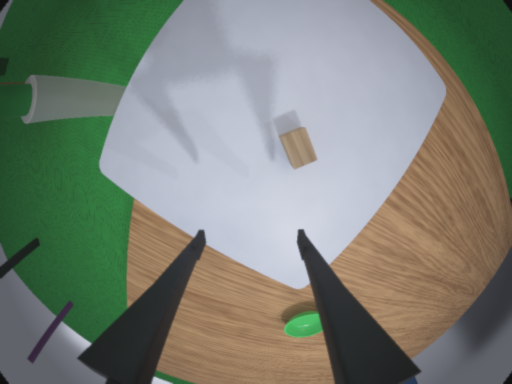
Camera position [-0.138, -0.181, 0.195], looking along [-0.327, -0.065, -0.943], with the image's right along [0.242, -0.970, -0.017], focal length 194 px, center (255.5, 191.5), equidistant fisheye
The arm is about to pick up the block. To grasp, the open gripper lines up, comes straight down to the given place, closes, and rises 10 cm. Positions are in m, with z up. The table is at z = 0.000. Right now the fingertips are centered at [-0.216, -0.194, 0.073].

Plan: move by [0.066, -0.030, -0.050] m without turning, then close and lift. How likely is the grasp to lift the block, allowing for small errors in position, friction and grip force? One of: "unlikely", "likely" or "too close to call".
too close to call
